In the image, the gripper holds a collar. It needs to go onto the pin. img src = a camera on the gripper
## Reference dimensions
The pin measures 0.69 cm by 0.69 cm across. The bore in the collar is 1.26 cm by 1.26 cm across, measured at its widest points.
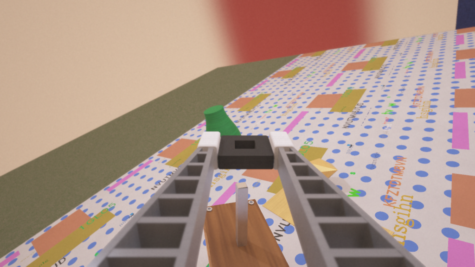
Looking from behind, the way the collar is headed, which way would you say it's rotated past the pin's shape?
Clockwise.
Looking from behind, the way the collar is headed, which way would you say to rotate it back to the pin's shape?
Counterclockwise.
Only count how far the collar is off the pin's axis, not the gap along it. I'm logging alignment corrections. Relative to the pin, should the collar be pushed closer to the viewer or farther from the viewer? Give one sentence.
It should be pushed farther from the viewer.
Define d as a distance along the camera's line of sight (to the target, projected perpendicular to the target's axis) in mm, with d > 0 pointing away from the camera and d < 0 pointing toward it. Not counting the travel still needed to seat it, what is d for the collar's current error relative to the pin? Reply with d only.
-4.6
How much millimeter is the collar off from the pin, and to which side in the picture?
1.9 mm to the right
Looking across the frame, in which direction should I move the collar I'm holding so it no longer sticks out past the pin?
To the left.
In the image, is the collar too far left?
No
